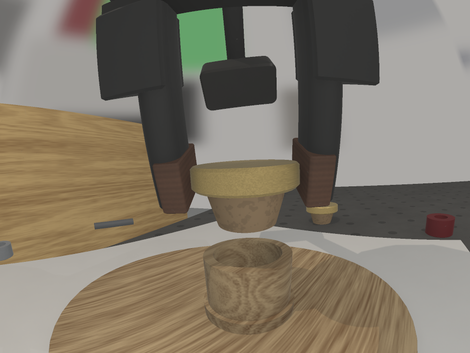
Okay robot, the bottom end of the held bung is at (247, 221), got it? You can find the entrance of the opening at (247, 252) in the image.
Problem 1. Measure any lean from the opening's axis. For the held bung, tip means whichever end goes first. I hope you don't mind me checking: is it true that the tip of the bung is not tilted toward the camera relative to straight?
Yes
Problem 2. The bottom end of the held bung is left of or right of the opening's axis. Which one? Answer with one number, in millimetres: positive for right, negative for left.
0
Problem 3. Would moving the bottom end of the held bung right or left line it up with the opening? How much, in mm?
0 mm
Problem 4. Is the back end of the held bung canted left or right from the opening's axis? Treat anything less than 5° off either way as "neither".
neither
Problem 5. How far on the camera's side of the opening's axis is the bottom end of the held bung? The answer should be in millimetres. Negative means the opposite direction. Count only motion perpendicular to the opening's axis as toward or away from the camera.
4
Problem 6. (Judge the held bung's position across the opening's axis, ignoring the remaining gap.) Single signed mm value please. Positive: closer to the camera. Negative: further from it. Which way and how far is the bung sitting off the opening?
4
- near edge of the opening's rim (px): (248, 267)
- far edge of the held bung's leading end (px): (246, 212)
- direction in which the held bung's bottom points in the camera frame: [0.06, 0.99, 0.13]
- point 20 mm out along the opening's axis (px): (245, 207)
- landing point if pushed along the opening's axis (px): (248, 255)
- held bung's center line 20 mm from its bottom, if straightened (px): (245, 171)
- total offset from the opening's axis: 4 mm
